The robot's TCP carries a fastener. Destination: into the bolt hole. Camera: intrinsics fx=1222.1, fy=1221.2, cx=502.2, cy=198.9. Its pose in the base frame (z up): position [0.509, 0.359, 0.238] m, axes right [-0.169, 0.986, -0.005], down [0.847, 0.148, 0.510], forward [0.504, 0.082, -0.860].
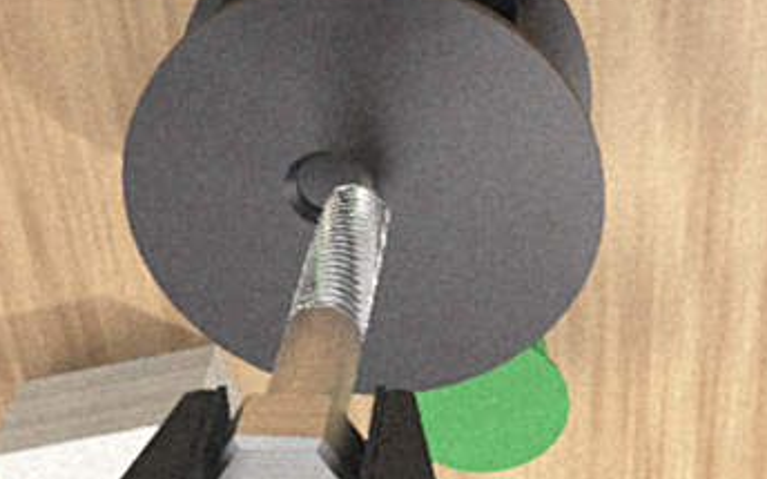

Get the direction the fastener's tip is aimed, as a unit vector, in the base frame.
[0.01, 0.02, -1.00]
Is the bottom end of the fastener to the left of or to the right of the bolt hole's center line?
right
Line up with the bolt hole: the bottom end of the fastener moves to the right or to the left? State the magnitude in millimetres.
left, 5.7 mm
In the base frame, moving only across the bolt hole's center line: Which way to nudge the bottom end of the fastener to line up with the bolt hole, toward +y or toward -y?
-y
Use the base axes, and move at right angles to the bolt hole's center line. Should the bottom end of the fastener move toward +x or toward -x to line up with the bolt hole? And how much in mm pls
+x, 0.7 mm
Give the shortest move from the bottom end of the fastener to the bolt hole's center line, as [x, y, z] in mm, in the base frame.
[0.7, -5.8, 0.0]
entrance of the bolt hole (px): (328, 189)
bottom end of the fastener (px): (356, 211)
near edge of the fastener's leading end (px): (363, 184)
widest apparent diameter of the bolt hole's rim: 68 px
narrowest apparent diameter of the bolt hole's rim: 57 px
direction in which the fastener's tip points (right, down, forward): [0.03, -0.50, 0.87]
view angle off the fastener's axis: 31.6°
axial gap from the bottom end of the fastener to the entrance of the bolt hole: 7.3 mm
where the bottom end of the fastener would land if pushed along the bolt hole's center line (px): (360, 191)
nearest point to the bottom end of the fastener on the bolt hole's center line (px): (323, 210)
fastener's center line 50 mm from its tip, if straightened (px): (318, 395)
